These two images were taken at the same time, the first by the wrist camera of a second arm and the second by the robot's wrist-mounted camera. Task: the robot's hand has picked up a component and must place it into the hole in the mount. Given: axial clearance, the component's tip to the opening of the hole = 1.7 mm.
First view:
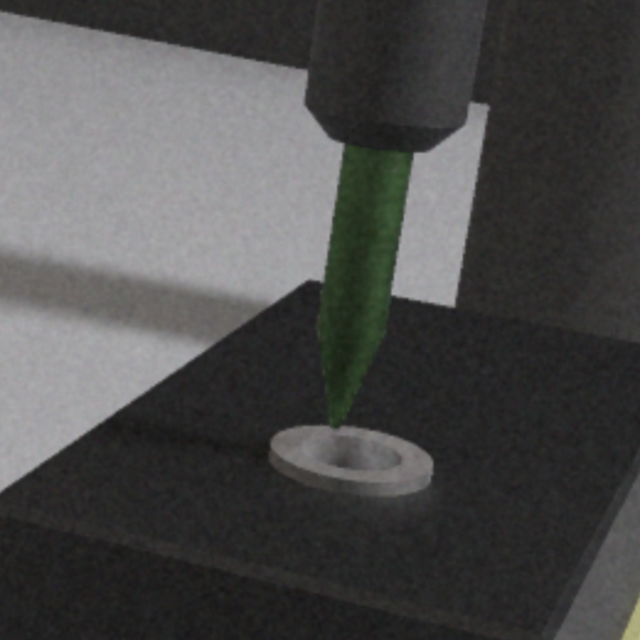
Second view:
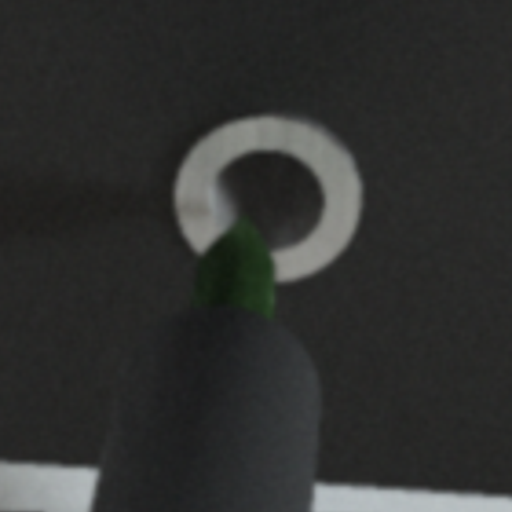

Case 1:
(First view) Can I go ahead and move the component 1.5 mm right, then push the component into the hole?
Not yet. Swing the component's back end 3° to the near side, pivoting on its leading end. Then make that move, and slide it straight in.
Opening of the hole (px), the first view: [351, 452]
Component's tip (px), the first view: [334, 428]
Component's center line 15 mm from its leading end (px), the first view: [367, 220]
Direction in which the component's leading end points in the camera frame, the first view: [-0.10, 0.92, 0.37]
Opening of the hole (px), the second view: [267, 200]
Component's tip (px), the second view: [244, 220]
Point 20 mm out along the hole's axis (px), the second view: [250, 365]
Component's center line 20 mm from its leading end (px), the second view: [222, 374]
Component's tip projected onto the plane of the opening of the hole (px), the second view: [245, 207]
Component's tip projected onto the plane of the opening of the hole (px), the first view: [331, 450]
